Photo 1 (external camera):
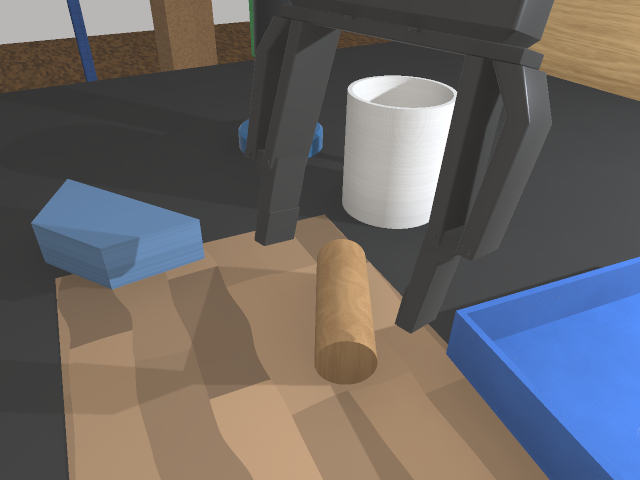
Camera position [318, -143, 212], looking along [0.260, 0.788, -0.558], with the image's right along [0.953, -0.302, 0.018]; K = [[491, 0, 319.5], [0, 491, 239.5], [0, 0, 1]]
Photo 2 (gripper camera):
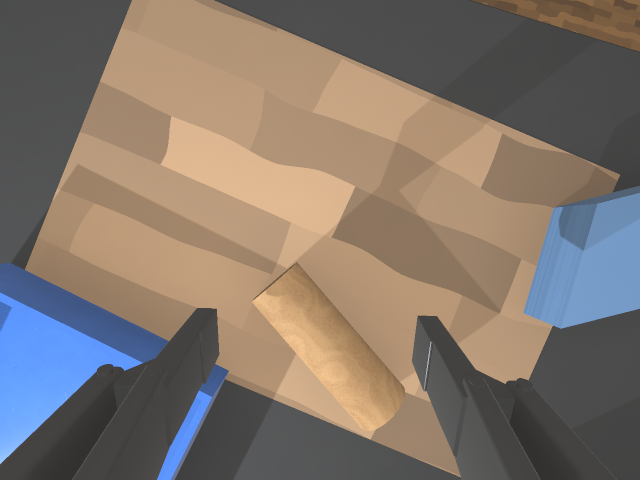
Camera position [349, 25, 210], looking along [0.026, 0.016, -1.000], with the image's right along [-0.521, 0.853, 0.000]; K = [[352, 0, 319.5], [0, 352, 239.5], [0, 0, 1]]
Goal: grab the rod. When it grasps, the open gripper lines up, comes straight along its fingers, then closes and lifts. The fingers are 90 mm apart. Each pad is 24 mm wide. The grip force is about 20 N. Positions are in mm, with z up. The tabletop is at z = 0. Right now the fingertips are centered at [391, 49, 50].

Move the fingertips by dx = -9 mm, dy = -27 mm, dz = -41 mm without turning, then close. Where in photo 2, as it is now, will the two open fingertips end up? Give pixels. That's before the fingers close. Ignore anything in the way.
[206, 273] and [364, 278]

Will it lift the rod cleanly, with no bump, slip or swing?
No
